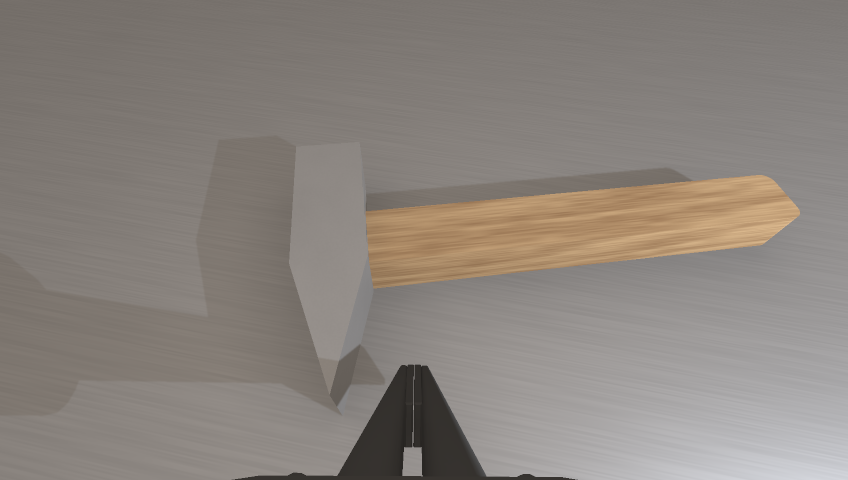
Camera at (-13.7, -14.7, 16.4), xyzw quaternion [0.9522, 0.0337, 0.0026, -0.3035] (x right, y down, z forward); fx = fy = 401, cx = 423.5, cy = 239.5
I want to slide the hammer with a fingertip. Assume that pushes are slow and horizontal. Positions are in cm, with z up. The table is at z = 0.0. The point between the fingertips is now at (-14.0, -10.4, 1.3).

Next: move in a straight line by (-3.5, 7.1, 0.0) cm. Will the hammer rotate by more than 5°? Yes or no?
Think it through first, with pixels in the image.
The push goes from (413, 381) to (351, 223).
In the image, it goes mostly up.
The center of mass is at (360, 240).
The push's line passes through the center of mass.
Pushing up, through the center of mass, slides it with almost no turn.
Answer: No
